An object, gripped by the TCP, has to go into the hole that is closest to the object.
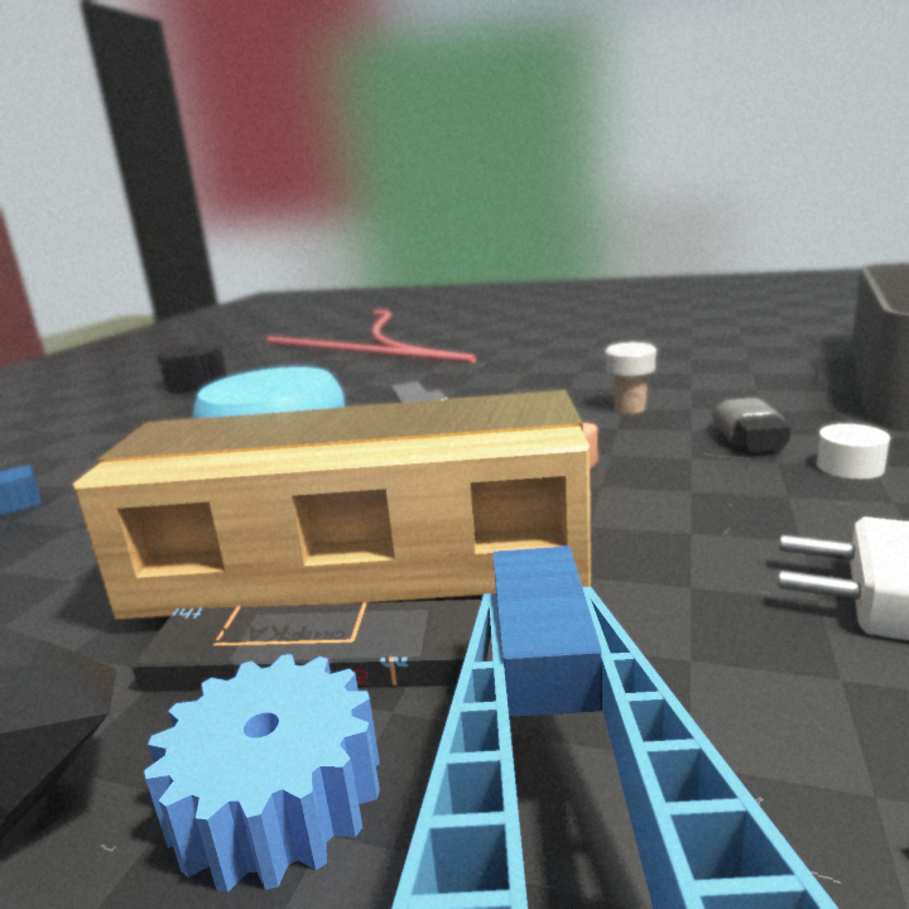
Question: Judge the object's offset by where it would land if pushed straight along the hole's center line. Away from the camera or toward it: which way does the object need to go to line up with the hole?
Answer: away
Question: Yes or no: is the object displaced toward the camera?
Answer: Yes
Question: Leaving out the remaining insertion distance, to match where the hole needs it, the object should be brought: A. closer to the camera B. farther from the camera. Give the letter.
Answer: B
